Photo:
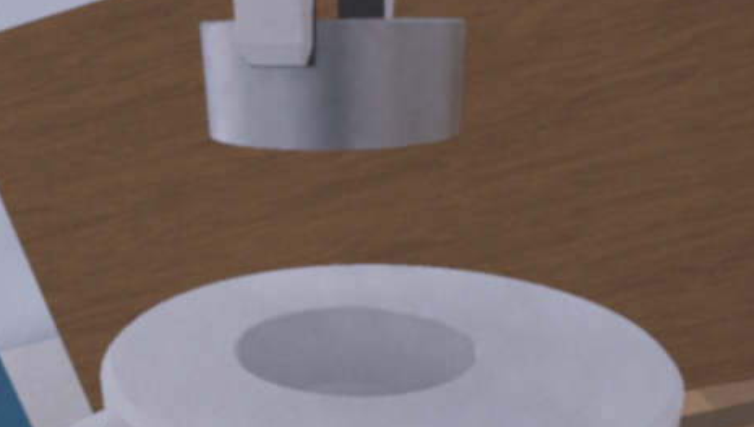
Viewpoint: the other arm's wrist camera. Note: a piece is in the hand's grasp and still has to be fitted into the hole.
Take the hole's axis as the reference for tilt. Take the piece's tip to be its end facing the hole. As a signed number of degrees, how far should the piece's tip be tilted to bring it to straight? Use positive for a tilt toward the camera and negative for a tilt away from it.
+3°
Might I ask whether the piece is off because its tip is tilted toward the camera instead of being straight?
No
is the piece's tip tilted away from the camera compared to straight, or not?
yes
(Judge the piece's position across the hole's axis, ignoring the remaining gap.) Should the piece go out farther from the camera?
No
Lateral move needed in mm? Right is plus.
3.1 mm
